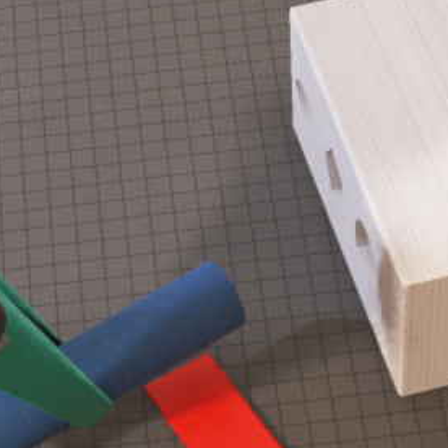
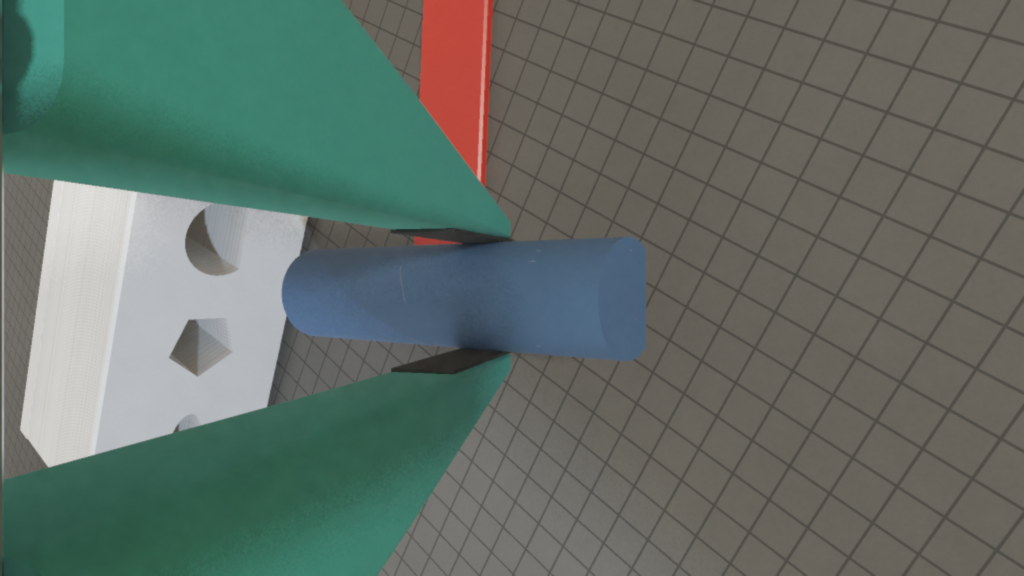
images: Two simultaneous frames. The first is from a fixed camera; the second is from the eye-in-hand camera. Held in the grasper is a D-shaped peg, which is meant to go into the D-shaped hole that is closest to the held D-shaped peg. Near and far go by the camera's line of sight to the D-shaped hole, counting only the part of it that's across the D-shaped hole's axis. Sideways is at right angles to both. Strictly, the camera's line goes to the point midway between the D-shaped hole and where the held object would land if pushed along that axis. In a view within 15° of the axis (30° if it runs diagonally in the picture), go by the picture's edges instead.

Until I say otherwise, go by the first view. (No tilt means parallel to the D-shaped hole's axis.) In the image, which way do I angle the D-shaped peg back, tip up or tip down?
Tip down

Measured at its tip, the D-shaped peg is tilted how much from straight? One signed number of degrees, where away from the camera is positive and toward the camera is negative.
+12°

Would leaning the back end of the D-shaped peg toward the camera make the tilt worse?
Yes

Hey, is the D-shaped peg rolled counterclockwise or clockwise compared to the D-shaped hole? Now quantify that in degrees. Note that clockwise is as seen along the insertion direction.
0°

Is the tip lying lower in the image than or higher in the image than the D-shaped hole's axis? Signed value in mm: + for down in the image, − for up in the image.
1.2

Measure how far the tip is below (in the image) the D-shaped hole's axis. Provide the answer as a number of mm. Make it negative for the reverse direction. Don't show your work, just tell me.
1.2

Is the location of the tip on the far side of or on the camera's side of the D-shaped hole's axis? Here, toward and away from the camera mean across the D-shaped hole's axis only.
far side
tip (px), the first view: [224, 293]
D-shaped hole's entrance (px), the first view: [366, 255]
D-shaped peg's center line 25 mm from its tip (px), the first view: [155, 333]
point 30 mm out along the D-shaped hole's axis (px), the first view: [271, 278]
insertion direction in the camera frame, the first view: [0.97, -0.24, 0.11]
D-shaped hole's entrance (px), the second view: [224, 238]
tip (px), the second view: [319, 292]
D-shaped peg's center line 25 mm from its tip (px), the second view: [386, 293]
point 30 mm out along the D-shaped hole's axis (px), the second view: [280, 273]
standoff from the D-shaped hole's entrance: 44.9 mm
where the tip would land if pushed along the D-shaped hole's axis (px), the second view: [230, 239]
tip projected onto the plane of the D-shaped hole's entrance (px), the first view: [365, 260]
